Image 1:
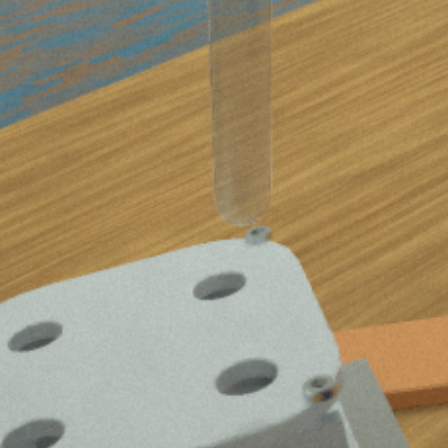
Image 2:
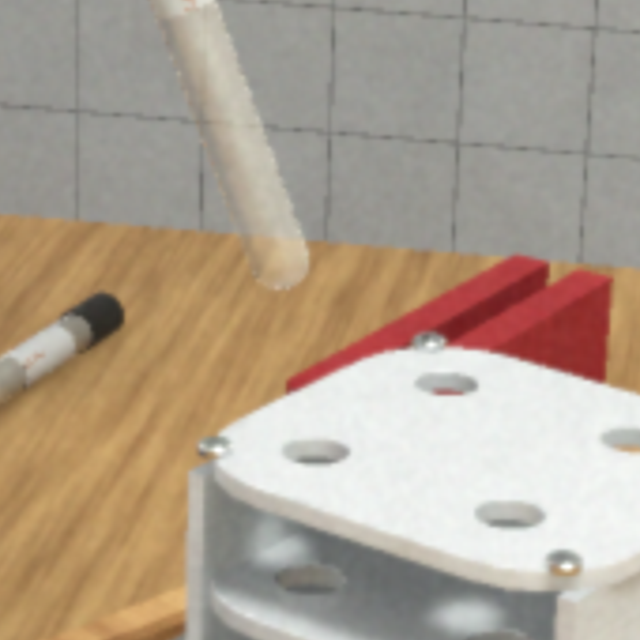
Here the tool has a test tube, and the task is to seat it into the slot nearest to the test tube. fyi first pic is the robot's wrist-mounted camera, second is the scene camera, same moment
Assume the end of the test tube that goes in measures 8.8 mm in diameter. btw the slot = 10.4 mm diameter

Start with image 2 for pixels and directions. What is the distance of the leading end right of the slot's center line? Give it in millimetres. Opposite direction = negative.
-5
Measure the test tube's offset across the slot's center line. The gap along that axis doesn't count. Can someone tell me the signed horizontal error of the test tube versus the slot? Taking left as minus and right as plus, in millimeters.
-5 mm
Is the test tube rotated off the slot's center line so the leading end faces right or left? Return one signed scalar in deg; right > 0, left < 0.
+21
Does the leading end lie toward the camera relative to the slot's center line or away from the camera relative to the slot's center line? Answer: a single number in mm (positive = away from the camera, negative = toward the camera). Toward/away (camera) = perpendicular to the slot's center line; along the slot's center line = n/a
-3
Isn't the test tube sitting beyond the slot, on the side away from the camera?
No
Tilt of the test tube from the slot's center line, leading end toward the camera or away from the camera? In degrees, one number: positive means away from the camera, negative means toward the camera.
-5
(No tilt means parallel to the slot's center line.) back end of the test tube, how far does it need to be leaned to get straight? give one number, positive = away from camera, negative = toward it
-5°
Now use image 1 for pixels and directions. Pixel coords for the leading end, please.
[242, 217]
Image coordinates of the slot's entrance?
[246, 376]
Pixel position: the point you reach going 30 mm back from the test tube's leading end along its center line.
[240, 57]
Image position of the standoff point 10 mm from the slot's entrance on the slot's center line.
[232, 321]
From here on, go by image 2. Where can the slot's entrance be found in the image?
[315, 450]
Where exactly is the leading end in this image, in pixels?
[288, 286]
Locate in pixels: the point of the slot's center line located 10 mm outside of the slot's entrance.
[317, 388]
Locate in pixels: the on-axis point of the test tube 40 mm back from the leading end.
[193, 29]
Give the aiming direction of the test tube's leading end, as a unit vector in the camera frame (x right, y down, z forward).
[0.31, 0.91, 0.27]
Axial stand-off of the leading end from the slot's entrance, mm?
27 mm
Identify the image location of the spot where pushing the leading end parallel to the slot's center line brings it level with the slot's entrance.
[283, 457]
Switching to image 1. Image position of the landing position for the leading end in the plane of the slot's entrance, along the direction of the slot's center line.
[279, 372]
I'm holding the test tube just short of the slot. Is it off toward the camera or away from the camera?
It's off toward the camera.
